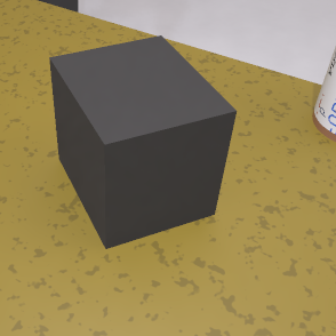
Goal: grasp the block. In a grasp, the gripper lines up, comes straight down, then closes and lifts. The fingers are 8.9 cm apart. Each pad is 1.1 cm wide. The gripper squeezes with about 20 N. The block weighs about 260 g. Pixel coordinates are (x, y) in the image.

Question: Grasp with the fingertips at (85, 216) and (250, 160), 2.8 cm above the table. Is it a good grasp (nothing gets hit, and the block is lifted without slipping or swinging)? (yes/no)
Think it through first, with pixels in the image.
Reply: Way in: clear.
The fingers overlap it by 3.7 cm from their tips.
Width at the pads: 6.0 cm
Once gripped, the pads press on it head-on.
Weight: about 260 g
Center of mass: (134, 138), 3.6 cm horizontally from the middle of where it's gripped
The pads can hold that.
Answer: yes
